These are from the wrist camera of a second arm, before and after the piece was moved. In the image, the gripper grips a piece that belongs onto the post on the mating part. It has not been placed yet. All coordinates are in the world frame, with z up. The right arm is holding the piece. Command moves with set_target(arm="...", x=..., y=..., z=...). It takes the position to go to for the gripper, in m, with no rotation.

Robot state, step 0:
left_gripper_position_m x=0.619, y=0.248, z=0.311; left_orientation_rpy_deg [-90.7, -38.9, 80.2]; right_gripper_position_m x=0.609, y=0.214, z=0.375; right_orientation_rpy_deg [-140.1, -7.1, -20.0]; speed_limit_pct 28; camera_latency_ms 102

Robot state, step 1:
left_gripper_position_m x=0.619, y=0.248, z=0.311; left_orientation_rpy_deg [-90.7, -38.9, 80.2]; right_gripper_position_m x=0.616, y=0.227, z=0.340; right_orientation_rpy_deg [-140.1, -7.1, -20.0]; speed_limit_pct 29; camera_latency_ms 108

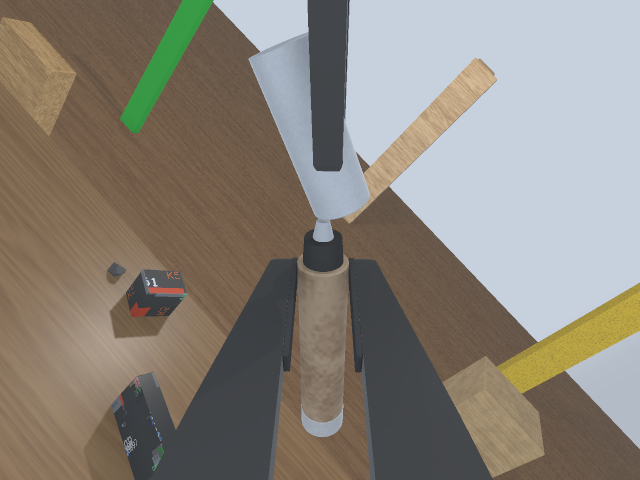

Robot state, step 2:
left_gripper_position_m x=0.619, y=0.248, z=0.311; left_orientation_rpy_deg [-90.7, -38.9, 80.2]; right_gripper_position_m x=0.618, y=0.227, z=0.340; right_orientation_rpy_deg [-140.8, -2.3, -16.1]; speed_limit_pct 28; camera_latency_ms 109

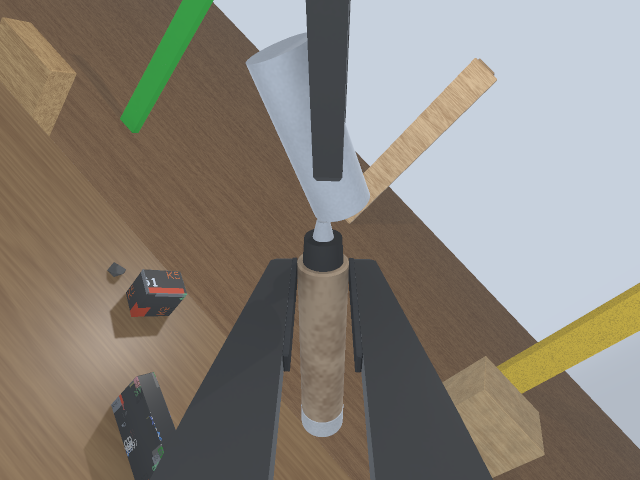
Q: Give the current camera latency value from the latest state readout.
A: 109 ms
